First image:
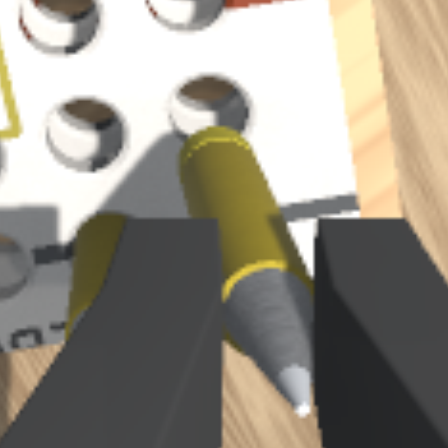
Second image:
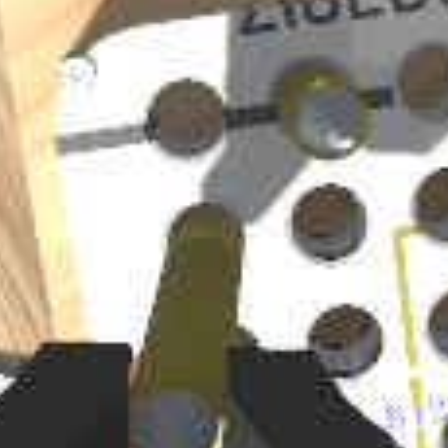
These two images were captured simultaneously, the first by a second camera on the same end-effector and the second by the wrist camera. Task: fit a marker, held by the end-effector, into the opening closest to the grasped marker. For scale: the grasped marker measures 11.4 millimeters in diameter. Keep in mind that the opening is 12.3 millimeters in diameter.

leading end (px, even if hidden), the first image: [215, 162]
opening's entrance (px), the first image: [209, 116]
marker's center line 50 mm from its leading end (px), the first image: [256, 277]
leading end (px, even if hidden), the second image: [204, 256]
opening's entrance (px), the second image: [206, 241]
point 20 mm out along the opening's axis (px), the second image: [207, 267]
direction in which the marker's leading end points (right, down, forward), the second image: [0.08, -0.38, 0.92]
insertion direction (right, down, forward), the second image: [0.02, -0.26, 0.96]
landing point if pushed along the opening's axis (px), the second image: [204, 235]
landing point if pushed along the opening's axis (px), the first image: [212, 122]
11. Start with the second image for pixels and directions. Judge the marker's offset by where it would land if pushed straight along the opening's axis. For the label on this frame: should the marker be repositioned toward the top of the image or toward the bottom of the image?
Bottom
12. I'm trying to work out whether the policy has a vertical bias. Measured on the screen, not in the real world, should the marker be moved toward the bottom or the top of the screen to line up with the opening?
Bottom
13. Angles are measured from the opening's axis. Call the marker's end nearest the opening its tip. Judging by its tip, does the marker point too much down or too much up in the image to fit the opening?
up
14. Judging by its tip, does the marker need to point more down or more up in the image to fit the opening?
down
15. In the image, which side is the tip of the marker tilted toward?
Right
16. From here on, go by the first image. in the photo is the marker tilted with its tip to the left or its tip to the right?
left
